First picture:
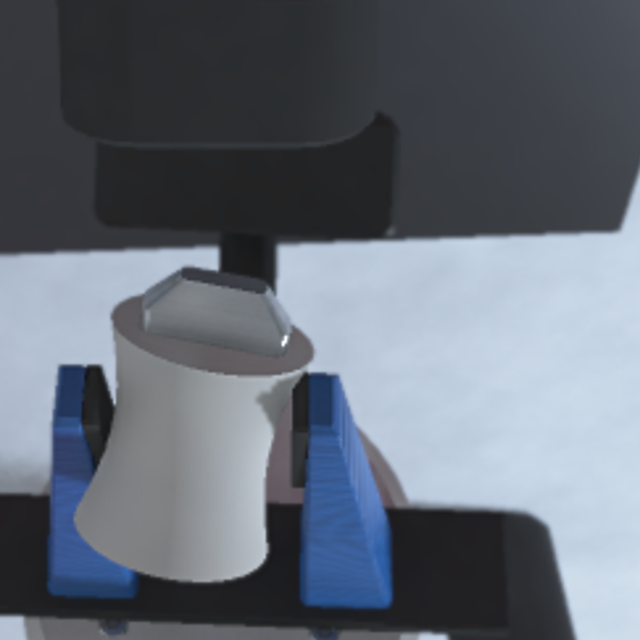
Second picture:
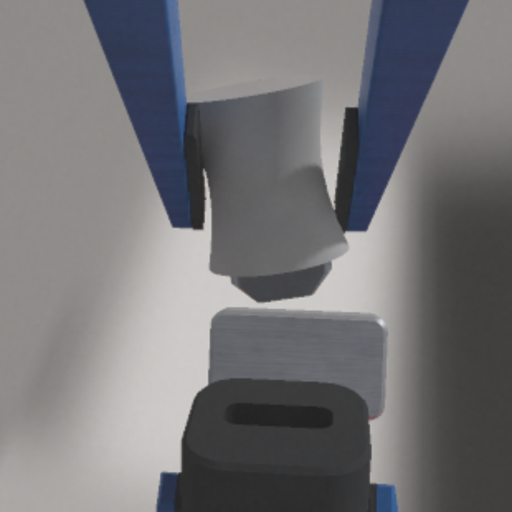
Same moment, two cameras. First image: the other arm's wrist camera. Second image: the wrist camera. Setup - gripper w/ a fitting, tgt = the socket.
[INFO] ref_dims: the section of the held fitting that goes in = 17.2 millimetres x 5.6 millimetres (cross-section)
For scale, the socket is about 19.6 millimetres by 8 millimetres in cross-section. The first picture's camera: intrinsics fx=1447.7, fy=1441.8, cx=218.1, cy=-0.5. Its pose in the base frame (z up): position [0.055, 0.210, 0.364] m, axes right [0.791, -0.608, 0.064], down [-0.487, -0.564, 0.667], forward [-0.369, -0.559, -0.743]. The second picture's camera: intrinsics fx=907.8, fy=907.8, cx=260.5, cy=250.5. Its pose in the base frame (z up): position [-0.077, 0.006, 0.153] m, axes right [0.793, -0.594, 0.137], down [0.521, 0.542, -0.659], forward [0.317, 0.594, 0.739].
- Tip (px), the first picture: (224, 279)
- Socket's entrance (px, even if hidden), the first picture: (218, 93)
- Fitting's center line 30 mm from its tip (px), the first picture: (179, 493)
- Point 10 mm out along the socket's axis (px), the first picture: (218, 176)
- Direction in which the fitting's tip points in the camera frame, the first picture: [0.18, -0.93, -0.33]
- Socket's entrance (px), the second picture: (278, 415)
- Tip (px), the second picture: (285, 296)
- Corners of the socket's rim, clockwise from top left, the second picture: (226, 402), (333, 407), (333, 429), (221, 423)
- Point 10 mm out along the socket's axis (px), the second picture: (279, 364)
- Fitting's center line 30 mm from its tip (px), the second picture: (256, 123)
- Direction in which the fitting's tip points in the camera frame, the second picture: [0.16, 0.94, 0.31]
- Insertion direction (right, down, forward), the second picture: [-0.02, 0.95, 0.32]
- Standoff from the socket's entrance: 23.3 mm
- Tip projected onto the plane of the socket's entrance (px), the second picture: (281, 417)
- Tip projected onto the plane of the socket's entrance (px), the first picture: (224, 91)
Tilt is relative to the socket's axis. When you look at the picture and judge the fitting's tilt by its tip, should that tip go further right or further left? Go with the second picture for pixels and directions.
The tip should go further left.
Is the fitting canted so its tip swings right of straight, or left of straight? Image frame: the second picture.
Right
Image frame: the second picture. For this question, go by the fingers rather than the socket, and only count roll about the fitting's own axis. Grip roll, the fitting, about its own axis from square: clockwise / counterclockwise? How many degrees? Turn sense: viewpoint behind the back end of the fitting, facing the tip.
0°
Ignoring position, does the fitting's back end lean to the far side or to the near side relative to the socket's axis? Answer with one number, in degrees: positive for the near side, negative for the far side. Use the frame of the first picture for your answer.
0
